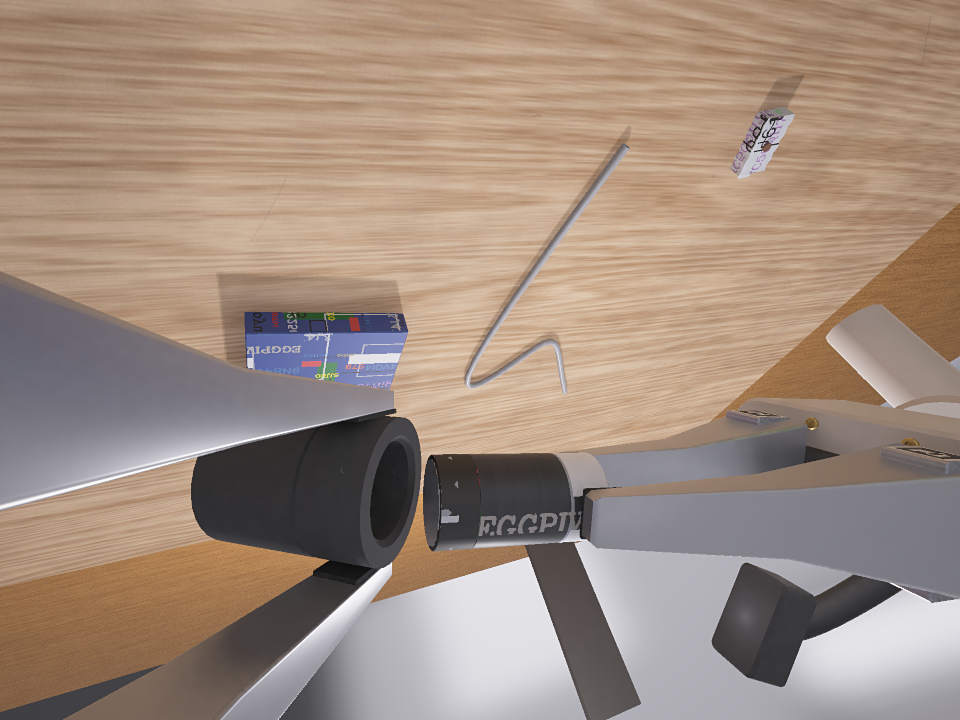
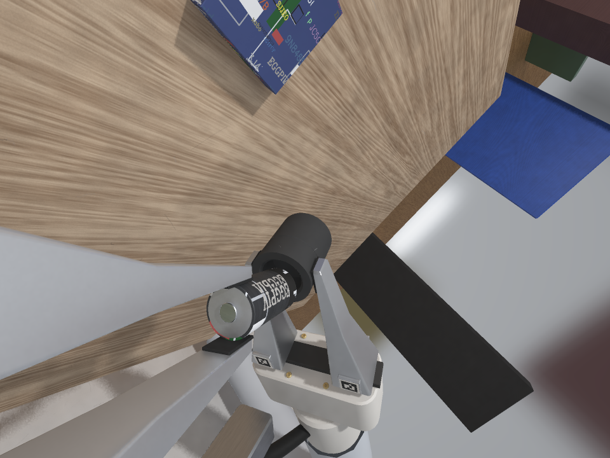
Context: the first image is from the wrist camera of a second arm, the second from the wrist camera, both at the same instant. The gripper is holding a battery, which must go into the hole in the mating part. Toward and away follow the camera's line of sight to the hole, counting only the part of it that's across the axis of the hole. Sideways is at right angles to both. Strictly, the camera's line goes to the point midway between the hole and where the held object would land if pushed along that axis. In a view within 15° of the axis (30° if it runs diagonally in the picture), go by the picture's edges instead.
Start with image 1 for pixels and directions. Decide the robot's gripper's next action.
Swing the battery's rear end 9.1° down in the image and 29.4° closer to the camera, pivoting on its tip. Shift the battery 1.9 mm up in the image and 1.5 mm closer to the camera. Then guide it straight in.
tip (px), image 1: (430, 501)
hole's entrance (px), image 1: (395, 489)
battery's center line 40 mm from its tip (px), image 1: (558, 496)
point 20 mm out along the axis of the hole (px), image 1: (462, 498)
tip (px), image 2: (277, 289)
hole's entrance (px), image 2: (280, 278)
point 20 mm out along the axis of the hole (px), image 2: (267, 300)
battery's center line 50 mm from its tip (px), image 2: (229, 312)
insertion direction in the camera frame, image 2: [0.34, -0.51, 0.79]
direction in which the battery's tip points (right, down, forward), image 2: [0.36, 0.00, 0.93]
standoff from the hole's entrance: 10.4 mm
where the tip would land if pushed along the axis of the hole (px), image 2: (283, 277)
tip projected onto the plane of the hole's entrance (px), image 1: (396, 497)
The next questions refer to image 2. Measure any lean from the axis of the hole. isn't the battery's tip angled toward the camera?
no
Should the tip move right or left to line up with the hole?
left
